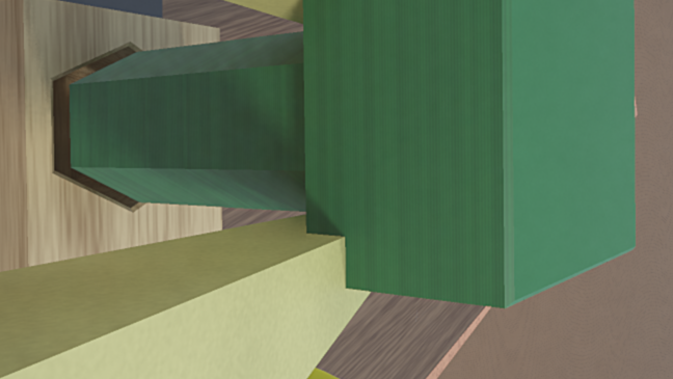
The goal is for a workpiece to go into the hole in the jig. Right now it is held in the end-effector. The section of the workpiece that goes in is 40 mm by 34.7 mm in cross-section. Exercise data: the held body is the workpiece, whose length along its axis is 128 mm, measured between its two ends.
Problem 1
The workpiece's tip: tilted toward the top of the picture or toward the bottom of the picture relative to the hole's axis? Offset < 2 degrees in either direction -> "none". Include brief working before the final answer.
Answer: Tip at [136, 127]
50 mm back along its center line: [268, 122]
If it were straight, that would be at [268, 123]
The difference has a component of 1.0 px toward the top of the picture
At about 4.37 px/mm, that's 1.0 / 4.37 = 0.2 mm
Its back end leans asin(0.2 / 50) = 0° that way
So: none
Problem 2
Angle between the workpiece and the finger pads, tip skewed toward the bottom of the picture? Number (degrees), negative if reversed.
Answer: +1
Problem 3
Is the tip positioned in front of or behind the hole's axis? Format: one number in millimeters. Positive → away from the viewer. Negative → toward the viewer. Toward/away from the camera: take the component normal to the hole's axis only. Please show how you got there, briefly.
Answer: Tip at [136, 127], hole at [131, 127]
Gap along the axis ≈ 0.3 mm
Pushed straight in, it lands at [135, 127]
Its miss has a component of 4.2 px away from the viewer
Scale that way ≈ 3.68 px/mm
Offset = 4.2 / 3.68 = 1.1 mm
So: +1.1
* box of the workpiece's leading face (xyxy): [71, 60, 191, 193]
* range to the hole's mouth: 20.1 cm
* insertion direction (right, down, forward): [-0.87, -0.01, 0.49]
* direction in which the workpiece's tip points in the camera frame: [-0.88, 0.00, 0.48]
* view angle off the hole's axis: 32 degrees
